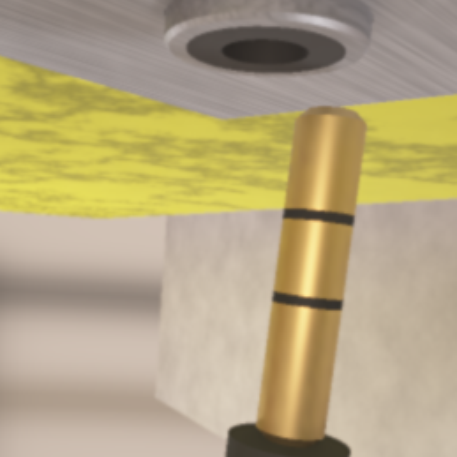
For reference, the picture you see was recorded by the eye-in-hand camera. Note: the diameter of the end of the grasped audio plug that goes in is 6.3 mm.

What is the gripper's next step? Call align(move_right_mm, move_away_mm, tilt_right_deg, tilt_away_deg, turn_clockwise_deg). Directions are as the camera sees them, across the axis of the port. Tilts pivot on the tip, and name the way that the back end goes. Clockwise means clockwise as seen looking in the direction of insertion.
align(-6.0, -7.6, 3, 0, 0)
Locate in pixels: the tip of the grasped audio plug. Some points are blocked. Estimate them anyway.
(332, 111)
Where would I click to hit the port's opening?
(264, 52)
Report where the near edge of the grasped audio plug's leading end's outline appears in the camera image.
(334, 106)
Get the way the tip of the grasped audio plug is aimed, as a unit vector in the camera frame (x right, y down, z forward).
[0.12, -0.99, -0.07]
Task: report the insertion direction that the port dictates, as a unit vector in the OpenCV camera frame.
[0.06, -1.00, -0.06]
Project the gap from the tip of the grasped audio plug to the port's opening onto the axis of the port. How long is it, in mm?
3.0 mm
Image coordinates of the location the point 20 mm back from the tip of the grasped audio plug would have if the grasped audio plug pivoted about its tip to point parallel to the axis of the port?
(315, 334)
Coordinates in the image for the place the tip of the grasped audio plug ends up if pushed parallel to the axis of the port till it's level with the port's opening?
(334, 78)
